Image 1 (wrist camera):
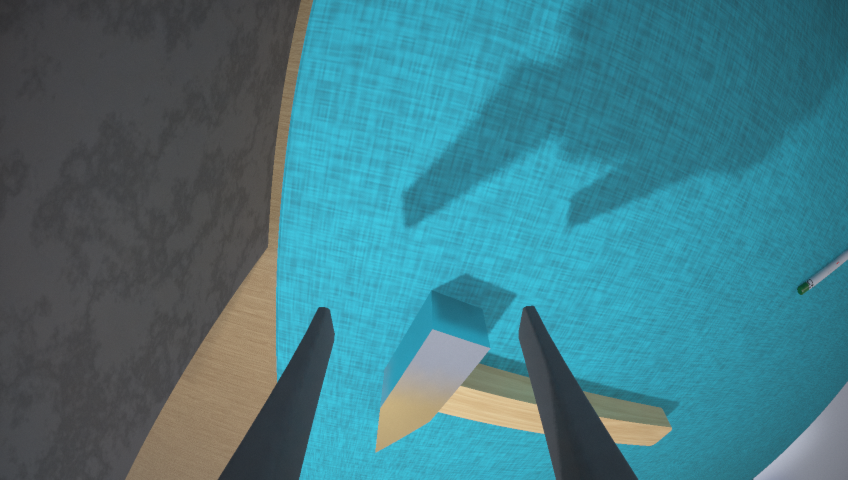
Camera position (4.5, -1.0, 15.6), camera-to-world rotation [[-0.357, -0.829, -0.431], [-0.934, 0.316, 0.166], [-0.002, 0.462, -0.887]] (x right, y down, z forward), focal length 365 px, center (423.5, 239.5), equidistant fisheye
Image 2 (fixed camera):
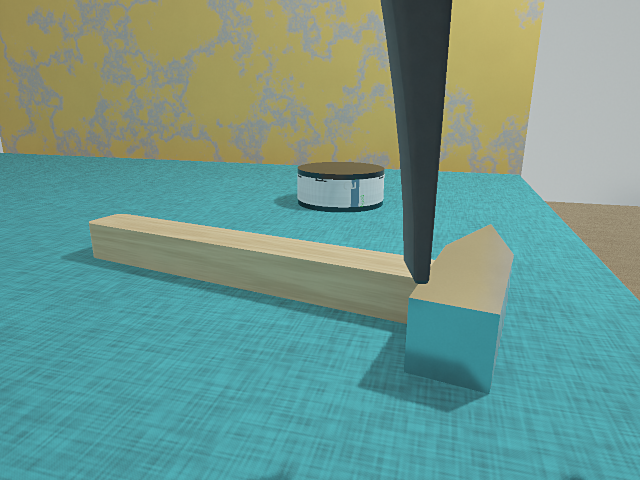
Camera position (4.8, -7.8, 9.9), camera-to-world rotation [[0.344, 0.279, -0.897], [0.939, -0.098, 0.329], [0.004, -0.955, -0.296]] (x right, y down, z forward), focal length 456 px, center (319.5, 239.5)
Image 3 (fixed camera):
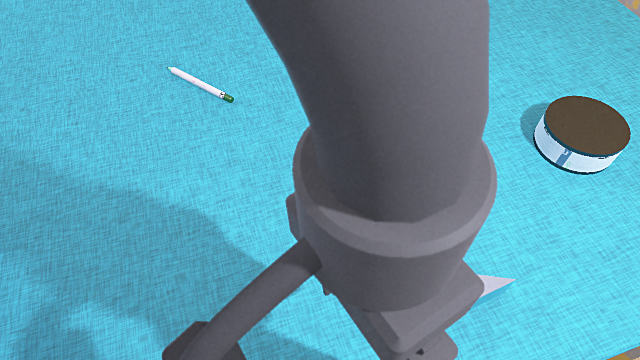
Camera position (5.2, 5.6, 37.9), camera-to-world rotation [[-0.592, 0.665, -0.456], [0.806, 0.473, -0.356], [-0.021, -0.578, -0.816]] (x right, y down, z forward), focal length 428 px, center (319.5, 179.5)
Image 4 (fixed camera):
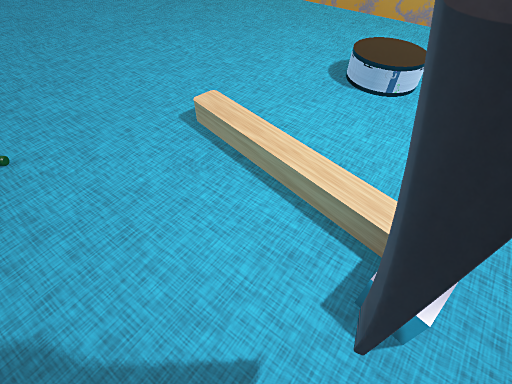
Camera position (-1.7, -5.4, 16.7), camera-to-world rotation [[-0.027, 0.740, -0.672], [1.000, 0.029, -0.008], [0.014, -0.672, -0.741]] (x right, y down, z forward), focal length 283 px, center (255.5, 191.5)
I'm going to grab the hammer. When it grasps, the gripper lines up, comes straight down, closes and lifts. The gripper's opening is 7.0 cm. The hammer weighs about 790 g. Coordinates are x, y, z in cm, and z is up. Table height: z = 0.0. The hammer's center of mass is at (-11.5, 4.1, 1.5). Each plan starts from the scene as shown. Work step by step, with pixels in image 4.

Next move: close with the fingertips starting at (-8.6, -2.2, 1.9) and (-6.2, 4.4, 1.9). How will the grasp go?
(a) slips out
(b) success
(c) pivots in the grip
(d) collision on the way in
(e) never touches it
Open fingertips: (314, 281) and (453, 332)
Their height above the table: 1.9 cm
Way in: clear.
The fingers overlap it by 1.2 cm from their tips.
They meet a corner or a slope.
That's too steep for friction to hold.
Answer: a

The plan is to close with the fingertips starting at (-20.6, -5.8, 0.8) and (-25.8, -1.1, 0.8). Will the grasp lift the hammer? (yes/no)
Open fingertips: (254, 152) and (304, 120)
Their height above the table: 0.8 cm
Way in: a finger hits the hammer at (248, 135).
Answer: no
